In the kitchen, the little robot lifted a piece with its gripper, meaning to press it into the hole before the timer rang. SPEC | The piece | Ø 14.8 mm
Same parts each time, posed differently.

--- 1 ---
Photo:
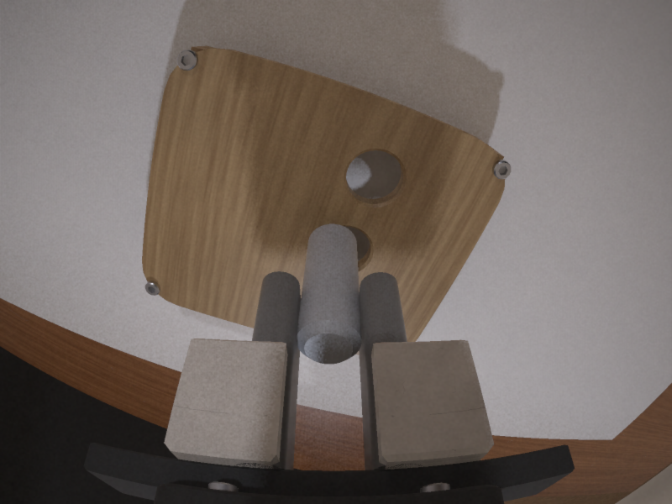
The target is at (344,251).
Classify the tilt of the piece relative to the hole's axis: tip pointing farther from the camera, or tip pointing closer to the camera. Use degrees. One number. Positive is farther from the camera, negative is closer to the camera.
-5
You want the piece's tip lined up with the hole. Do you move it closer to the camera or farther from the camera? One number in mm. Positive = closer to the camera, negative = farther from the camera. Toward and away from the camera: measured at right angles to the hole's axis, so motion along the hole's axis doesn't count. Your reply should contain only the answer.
-8

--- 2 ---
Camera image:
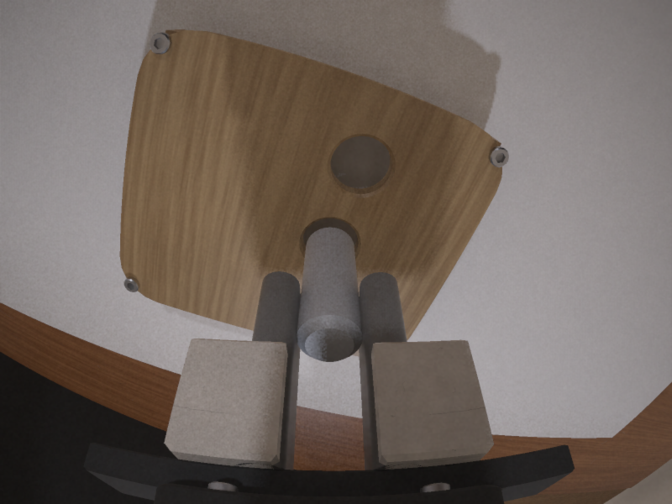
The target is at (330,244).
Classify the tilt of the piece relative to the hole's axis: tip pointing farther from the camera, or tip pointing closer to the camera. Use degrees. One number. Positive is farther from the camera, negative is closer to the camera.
0
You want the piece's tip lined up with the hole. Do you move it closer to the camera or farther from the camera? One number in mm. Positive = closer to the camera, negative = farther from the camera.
0

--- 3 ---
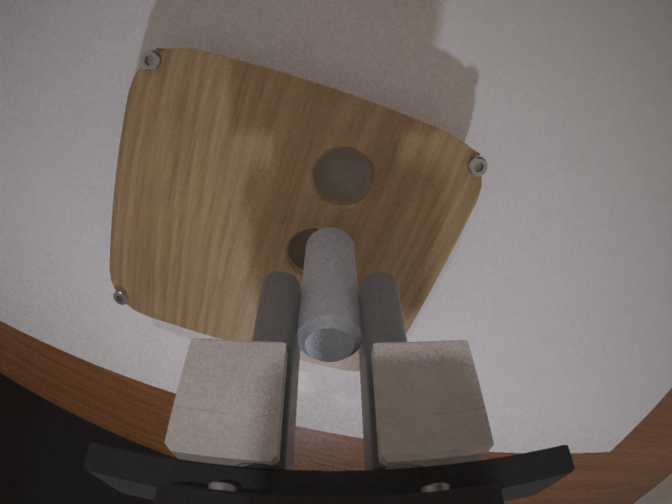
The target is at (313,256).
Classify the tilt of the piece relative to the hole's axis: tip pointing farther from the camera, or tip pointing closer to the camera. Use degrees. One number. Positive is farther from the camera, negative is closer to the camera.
-4
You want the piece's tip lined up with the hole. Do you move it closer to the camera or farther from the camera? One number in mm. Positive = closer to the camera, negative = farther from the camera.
-4

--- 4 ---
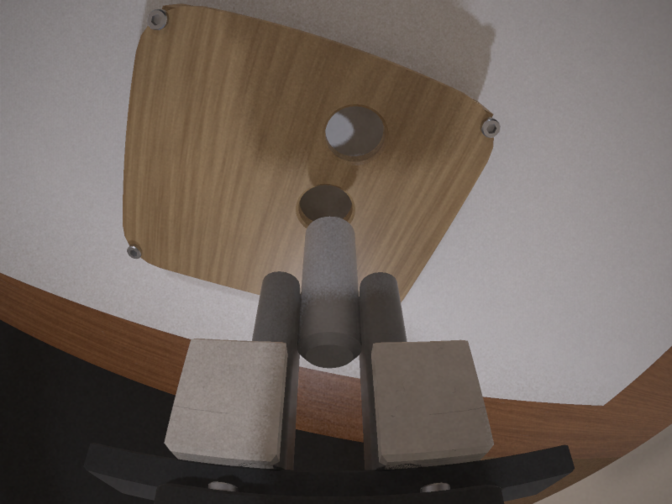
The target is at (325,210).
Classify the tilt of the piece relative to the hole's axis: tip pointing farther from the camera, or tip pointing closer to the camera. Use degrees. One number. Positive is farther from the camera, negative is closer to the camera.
-6
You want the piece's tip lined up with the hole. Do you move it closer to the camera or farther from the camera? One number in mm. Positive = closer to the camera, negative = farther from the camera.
1

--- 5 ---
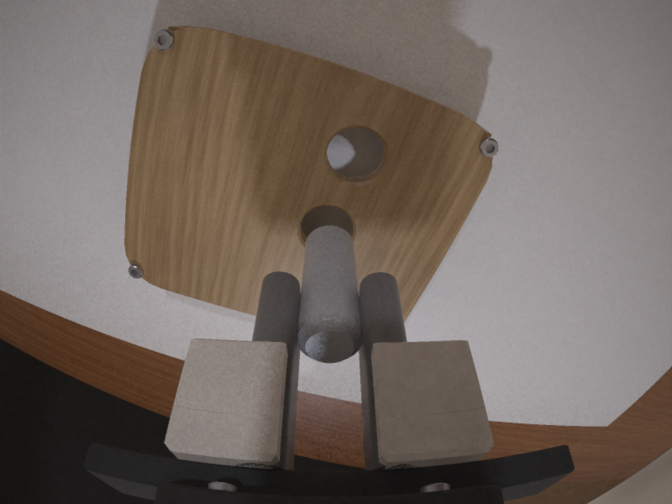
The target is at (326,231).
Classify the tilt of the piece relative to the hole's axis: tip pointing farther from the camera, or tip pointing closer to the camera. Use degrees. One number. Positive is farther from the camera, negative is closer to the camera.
0

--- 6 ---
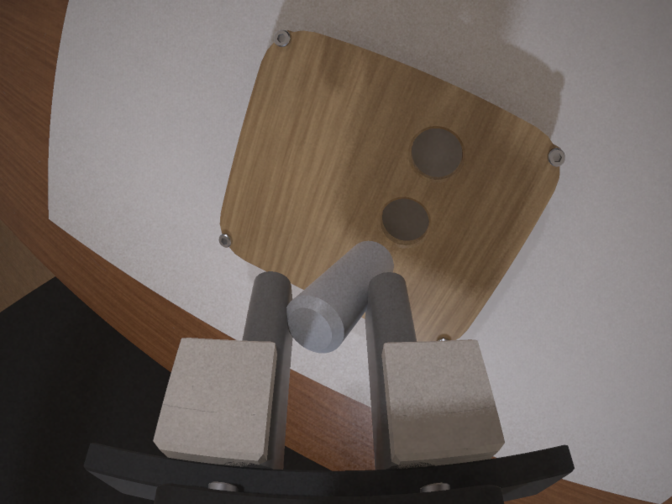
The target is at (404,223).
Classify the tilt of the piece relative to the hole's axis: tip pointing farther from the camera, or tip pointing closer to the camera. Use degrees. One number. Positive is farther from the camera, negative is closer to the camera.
1
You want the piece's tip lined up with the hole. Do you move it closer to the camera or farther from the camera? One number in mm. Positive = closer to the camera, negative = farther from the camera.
8

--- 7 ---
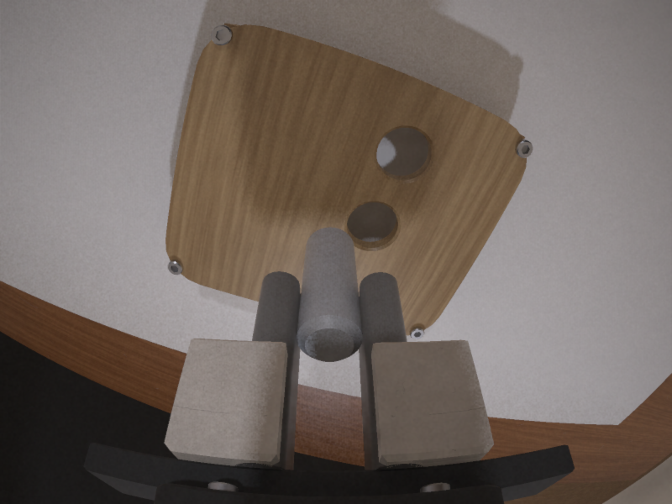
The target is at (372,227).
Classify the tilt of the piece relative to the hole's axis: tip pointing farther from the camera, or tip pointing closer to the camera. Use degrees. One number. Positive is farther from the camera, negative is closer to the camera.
0

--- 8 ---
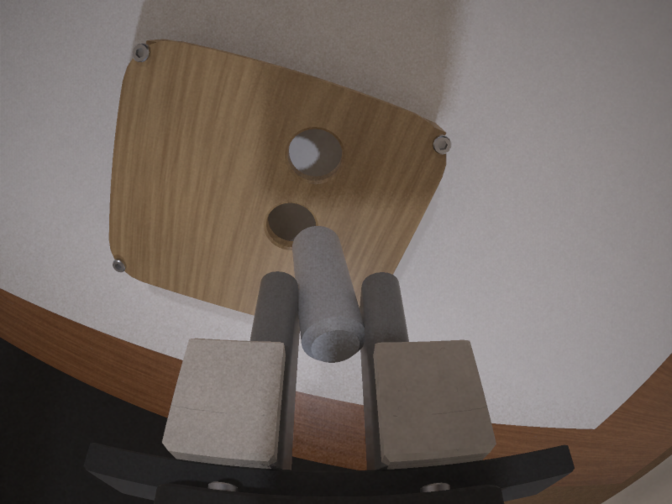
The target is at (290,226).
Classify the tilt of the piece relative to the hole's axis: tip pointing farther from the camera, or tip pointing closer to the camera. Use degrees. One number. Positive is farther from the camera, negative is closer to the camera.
-1
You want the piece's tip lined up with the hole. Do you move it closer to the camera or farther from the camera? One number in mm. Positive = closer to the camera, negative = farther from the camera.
-4
